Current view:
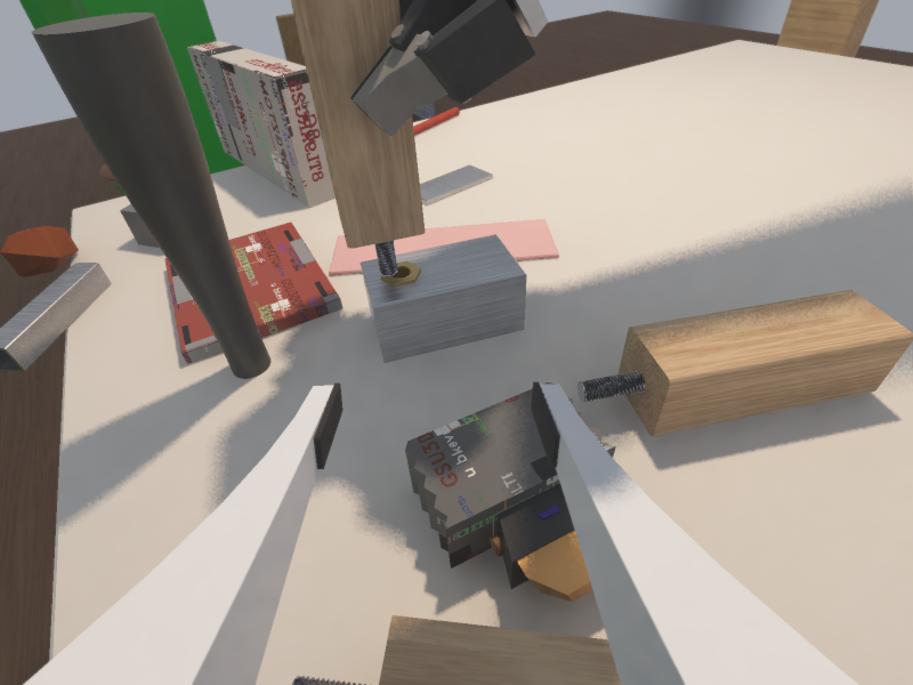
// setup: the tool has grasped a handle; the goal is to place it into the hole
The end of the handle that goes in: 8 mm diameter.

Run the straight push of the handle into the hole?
Not yet. Move the handle 0.0049 m right and 0.0017 m farther from the camera. Then push it straight in.

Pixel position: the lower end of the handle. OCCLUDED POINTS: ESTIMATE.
[389, 271]

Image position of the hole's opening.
[400, 272]

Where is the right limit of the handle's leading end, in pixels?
[397, 270]

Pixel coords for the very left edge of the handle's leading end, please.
[380, 273]

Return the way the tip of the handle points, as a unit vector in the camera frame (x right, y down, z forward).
[0.07, 0.75, 0.66]

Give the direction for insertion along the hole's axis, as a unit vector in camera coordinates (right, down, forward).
[0.07, 0.75, 0.66]

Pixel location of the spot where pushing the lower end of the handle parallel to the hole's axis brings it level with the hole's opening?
[389, 275]

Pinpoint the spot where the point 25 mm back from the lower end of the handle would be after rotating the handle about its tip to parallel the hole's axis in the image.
[380, 218]
